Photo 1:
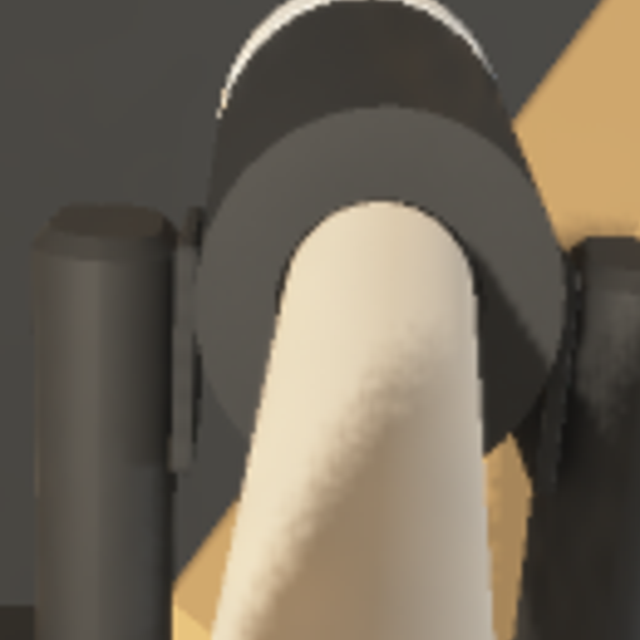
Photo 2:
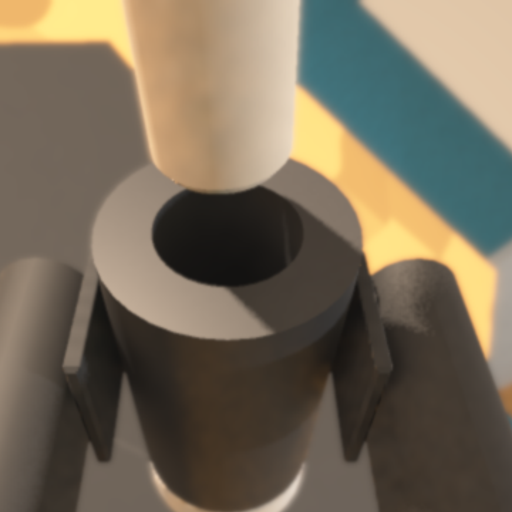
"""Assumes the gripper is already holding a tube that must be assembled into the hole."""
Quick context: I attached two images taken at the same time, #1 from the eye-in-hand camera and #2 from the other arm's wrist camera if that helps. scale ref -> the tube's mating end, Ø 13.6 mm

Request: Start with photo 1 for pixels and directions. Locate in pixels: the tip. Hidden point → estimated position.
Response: [379, 300]
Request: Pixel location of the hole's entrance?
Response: [379, 312]
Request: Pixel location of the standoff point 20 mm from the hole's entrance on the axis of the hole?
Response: [389, 397]
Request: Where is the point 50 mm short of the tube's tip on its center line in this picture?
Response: [358, 575]
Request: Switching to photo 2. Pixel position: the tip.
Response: [222, 151]
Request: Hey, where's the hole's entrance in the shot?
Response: [227, 229]
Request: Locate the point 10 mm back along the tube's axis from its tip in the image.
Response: [214, 48]
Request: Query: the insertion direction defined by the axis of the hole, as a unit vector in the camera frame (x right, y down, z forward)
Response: [0.00, 0.58, 0.82]
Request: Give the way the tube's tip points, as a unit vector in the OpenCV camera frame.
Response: [0.05, 0.57, 0.82]
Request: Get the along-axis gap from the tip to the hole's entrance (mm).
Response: 7.5 mm
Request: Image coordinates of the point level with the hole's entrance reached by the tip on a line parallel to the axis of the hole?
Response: [222, 210]
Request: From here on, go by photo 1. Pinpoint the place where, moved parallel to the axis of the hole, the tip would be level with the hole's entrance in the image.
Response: [375, 271]
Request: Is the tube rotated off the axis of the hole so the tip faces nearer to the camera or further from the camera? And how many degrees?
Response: 0°
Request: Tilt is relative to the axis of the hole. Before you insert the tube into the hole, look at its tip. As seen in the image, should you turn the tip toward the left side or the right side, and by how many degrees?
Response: The left side, 3 degrees
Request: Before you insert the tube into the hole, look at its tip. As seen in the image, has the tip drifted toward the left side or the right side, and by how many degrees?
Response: The right side, 3 degrees
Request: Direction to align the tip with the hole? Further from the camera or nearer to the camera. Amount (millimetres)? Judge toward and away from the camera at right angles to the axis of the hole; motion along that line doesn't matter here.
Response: further, 2.9 mm
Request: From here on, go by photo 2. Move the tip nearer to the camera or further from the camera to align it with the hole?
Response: nearer
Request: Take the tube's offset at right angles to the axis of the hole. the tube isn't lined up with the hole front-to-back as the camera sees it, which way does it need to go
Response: forward, toward the camera
